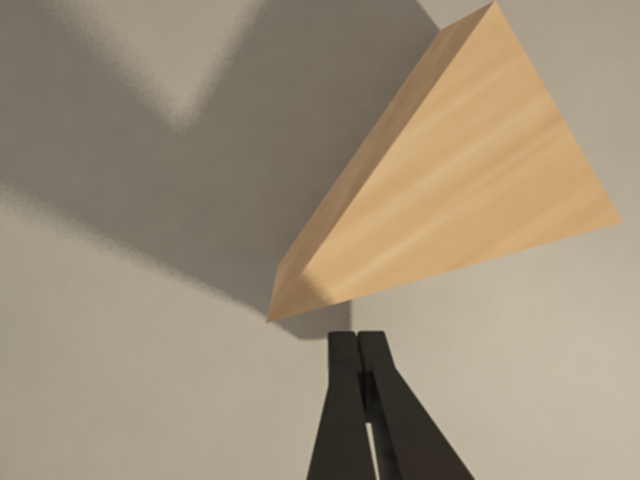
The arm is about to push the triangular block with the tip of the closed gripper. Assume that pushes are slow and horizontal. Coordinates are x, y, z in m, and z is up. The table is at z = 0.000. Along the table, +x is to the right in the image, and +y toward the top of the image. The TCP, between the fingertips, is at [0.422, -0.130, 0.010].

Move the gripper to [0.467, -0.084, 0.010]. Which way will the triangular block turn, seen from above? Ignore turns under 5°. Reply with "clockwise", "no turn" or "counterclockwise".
counterclockwise

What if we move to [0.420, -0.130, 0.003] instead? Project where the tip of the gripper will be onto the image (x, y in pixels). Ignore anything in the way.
[348, 342]

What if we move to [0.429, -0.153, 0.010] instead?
[380, 429]

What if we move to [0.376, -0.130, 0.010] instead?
[181, 356]

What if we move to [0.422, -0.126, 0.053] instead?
[377, 453]
